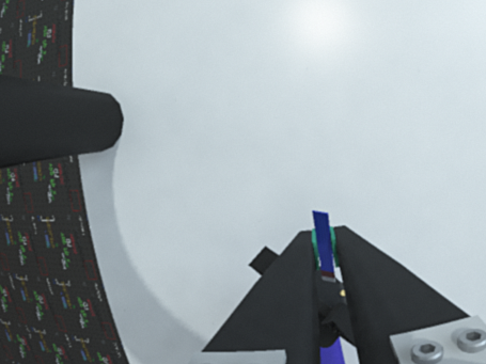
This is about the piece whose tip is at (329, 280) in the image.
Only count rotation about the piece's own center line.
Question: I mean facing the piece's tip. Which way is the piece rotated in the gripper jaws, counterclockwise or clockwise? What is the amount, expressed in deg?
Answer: 22.7° counterclockwise
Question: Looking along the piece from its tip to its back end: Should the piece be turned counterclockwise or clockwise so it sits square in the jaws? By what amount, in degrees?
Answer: 22.7° clockwise
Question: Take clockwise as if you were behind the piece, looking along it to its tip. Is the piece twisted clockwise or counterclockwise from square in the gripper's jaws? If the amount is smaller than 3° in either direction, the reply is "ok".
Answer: clockwise
